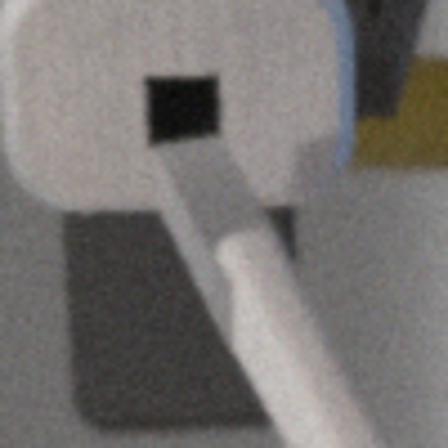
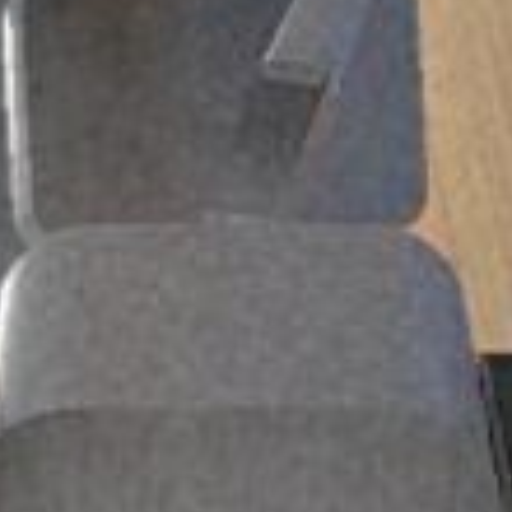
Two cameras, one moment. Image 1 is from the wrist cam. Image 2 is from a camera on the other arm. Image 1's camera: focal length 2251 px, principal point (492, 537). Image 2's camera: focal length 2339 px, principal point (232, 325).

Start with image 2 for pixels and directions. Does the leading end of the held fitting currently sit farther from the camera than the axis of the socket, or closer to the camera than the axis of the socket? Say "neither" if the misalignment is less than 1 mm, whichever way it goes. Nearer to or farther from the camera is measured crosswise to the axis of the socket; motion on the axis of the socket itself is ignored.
neither

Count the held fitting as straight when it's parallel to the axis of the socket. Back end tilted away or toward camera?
toward

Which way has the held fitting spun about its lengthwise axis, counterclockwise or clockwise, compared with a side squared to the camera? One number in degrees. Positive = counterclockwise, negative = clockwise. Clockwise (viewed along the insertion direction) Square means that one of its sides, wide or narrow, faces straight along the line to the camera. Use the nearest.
-17

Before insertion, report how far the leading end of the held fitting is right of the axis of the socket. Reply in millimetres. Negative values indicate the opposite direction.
0.0

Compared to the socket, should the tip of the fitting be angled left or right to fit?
Right.

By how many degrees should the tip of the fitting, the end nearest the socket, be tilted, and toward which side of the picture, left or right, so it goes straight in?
14° to the right
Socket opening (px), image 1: (183, 111)
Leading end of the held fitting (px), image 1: (188, 169)
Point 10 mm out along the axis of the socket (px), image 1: (186, 156)
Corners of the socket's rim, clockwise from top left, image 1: (145, 77), (218, 76), (221, 145), (149, 147)
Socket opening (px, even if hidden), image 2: (238, 340)
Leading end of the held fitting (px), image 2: (238, 243)
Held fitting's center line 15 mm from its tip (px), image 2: (290, 109)
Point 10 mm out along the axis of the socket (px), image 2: (237, 262)
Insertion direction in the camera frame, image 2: [0.00, 0.48, -0.88]
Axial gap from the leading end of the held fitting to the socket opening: 12.9 mm
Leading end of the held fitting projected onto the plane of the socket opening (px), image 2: (238, 341)
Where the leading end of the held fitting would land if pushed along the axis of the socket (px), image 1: (184, 110)

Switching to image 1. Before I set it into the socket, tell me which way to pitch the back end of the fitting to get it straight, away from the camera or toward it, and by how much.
Toward the camera by 13°
